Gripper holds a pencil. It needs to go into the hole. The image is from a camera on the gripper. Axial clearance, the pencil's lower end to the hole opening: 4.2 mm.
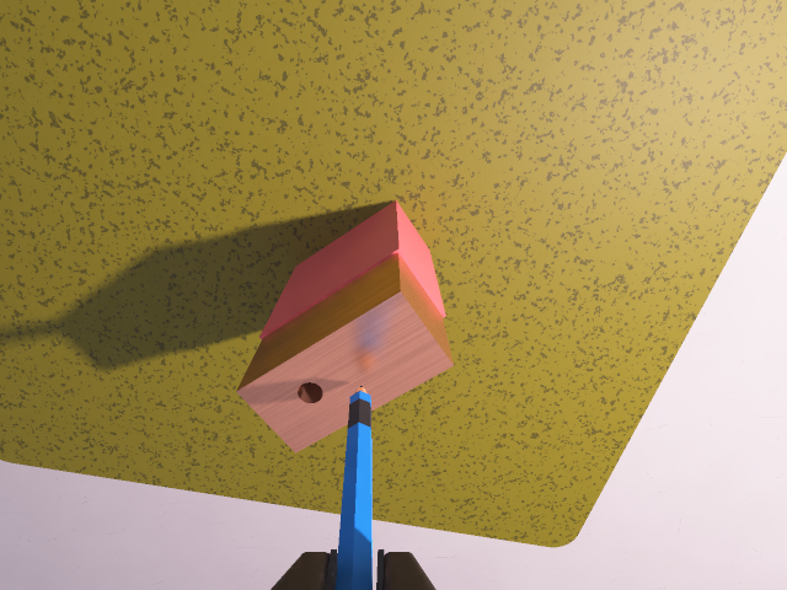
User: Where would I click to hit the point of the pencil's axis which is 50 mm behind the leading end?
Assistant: [357, 487]
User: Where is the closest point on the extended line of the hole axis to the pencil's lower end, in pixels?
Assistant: [308, 400]
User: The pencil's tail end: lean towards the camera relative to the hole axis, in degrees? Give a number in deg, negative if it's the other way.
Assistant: 7
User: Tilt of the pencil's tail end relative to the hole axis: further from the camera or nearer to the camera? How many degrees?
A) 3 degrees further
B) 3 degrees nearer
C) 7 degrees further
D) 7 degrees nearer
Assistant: D
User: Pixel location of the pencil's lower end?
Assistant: [361, 386]
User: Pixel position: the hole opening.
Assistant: [310, 393]
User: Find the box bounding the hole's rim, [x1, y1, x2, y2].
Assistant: [297, 382, 322, 403]
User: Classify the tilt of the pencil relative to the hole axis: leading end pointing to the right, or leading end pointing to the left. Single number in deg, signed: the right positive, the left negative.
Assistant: -1
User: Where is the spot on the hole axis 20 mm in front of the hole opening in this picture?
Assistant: [300, 430]
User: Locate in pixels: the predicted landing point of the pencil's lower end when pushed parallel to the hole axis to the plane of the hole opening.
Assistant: [362, 379]
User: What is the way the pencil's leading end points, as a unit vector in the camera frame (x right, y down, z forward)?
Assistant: [-0.05, -0.30, 0.95]
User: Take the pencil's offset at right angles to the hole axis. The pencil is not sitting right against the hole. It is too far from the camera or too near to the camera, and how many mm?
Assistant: Too near to the camera, by 9.0 mm.
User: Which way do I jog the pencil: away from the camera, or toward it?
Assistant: away
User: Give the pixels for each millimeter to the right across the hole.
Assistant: 2.8
